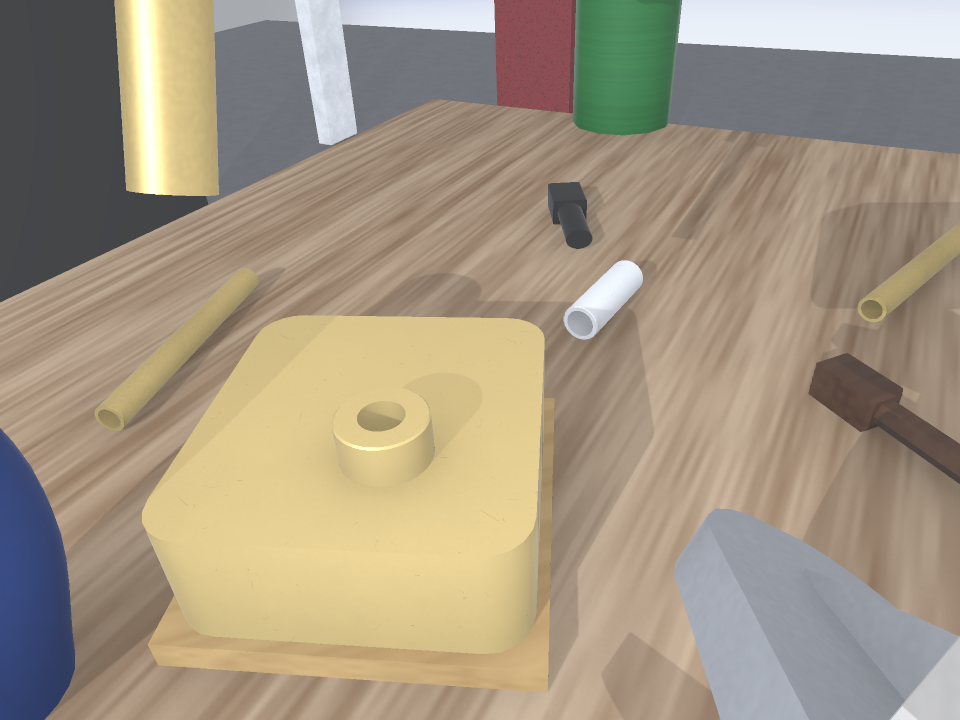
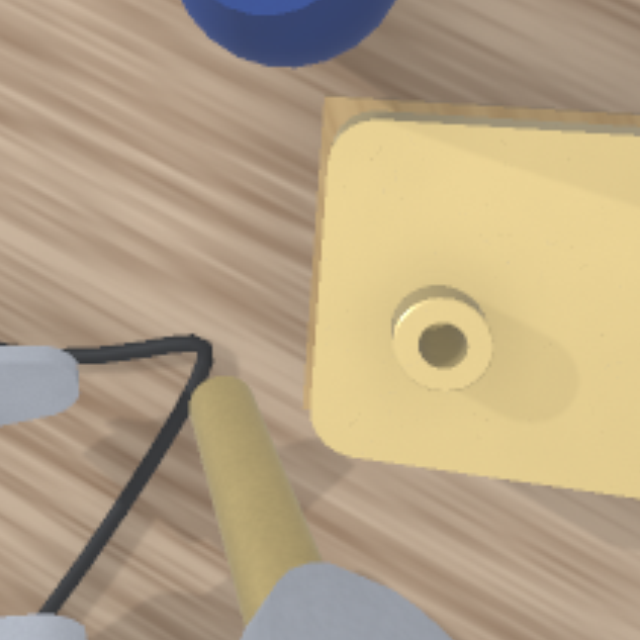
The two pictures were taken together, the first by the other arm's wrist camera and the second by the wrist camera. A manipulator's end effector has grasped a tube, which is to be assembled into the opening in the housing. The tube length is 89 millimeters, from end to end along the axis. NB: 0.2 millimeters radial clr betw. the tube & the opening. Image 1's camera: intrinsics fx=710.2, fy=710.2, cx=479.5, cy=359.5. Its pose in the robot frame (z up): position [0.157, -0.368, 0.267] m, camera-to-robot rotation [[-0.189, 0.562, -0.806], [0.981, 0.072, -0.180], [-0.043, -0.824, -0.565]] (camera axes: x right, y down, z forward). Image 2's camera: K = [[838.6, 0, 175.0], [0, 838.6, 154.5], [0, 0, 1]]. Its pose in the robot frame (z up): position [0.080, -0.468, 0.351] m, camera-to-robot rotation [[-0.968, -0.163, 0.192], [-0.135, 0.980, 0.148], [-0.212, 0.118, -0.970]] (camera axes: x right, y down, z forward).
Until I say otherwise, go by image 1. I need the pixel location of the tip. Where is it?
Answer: [173, 192]
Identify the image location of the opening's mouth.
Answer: [381, 415]
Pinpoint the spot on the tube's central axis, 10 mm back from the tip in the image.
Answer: [169, 95]
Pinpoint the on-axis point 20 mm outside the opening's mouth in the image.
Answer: [367, 330]
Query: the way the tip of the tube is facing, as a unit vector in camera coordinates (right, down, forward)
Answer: [-0.07, 0.96, 0.27]
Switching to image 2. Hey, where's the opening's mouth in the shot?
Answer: [442, 345]
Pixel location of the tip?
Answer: [222, 406]
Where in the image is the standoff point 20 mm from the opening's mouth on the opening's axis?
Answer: [453, 383]
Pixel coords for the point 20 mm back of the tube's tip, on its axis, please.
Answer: [251, 492]
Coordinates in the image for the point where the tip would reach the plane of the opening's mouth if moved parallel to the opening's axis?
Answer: [267, 289]
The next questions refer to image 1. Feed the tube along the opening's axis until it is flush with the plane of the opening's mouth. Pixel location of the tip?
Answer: [283, 558]
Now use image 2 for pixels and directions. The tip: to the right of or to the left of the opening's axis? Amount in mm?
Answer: 35.5 mm left
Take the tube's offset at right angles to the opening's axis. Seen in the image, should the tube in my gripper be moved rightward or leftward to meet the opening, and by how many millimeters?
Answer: Rightward, 35.5 mm
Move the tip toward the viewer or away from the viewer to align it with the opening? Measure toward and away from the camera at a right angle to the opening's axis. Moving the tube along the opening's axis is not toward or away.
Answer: Away
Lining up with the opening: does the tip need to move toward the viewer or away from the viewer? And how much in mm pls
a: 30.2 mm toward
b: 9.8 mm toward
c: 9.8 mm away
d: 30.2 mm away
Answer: c
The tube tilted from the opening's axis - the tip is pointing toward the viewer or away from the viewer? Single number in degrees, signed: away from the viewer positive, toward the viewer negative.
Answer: -6
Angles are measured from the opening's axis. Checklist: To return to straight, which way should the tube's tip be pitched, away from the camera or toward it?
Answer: The tip should be pitched 6° away from the camera.
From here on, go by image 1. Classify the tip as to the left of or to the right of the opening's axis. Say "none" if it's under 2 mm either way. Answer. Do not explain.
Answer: Left
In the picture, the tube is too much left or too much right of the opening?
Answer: Too much left
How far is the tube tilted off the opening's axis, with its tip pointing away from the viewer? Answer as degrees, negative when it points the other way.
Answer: -16
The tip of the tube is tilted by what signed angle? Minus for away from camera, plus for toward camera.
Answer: +16°
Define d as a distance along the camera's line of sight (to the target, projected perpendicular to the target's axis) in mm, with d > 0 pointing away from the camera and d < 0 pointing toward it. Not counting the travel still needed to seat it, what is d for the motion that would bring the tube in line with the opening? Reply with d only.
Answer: 30.0
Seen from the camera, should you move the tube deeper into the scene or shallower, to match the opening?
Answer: Deeper
